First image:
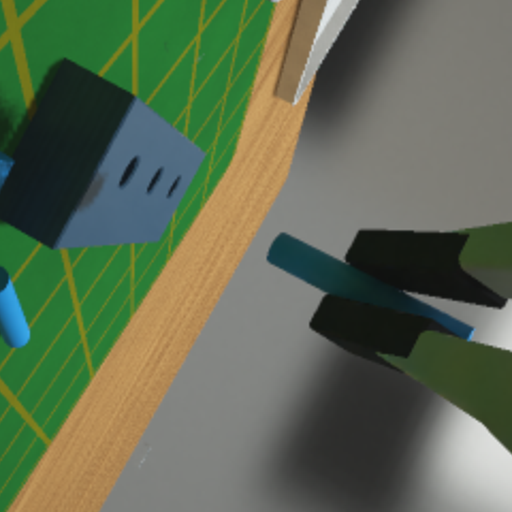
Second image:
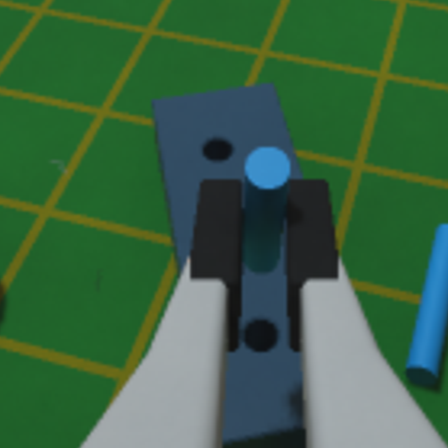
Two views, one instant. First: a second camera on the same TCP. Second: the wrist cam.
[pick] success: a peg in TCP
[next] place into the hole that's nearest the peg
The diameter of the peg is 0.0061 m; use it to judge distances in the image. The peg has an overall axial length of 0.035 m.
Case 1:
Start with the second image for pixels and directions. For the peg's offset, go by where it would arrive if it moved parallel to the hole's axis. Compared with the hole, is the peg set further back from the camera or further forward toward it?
Further forward
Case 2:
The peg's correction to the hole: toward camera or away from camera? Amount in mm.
Away from camera, 7.0 mm.
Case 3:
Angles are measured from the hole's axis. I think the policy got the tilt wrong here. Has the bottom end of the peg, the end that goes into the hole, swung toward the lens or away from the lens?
away
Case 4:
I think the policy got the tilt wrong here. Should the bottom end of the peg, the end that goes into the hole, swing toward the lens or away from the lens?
toward
